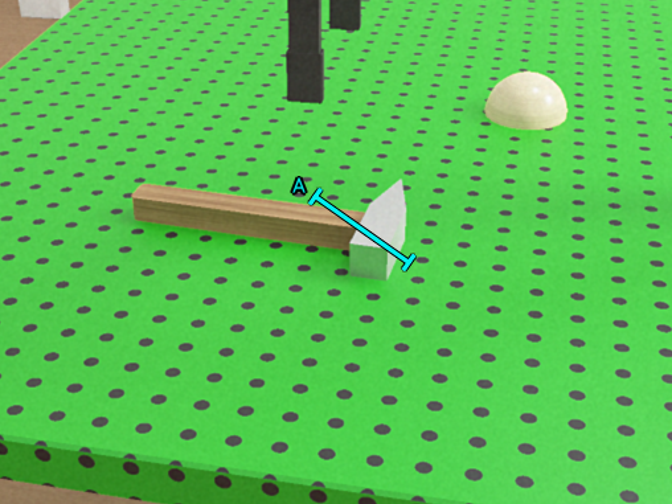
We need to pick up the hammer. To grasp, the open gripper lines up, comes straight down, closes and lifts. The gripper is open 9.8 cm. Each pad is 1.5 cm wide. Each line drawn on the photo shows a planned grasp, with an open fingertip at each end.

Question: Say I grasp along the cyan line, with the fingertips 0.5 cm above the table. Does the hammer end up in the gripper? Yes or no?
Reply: Yes
